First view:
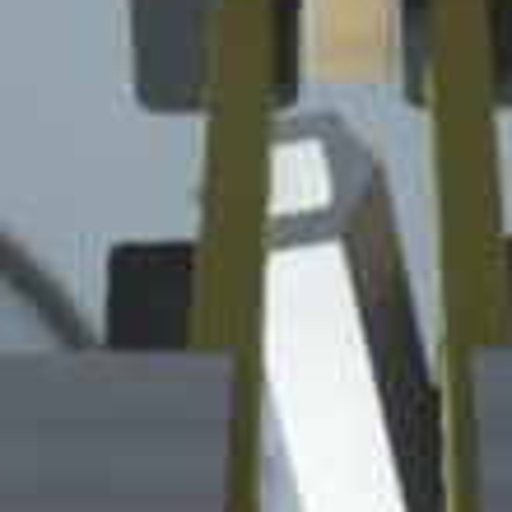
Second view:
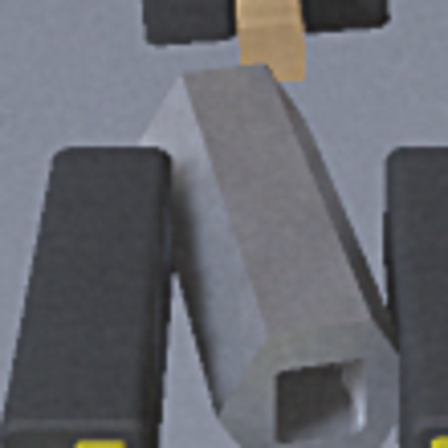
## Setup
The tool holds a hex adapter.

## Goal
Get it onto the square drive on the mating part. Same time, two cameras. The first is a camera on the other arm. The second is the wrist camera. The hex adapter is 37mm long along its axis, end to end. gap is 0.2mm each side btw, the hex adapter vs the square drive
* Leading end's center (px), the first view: (285, 178)
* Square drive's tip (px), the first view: (350, 49)
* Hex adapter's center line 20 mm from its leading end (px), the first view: (329, 356)
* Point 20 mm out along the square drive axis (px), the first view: (351, 241)
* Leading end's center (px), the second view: (223, 129)
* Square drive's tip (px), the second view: (272, 54)
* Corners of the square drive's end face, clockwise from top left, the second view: (237, 28), (303, 23), (306, 79), (242, 85)
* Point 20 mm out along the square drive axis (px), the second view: (284, 172)
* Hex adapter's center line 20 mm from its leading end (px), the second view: (269, 260)
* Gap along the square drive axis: 12.9 mm
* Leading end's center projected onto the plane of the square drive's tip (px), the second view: (219, 56)
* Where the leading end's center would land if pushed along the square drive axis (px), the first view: (282, 52)
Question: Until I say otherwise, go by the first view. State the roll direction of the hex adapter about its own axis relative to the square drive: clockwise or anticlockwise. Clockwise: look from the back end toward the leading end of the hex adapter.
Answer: Clockwise
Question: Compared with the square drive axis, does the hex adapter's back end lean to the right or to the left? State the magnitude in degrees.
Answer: 9.3° right
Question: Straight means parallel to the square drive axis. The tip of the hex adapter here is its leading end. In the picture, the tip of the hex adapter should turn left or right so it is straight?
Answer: right
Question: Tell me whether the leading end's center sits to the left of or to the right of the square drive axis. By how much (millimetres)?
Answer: 5.1 mm left
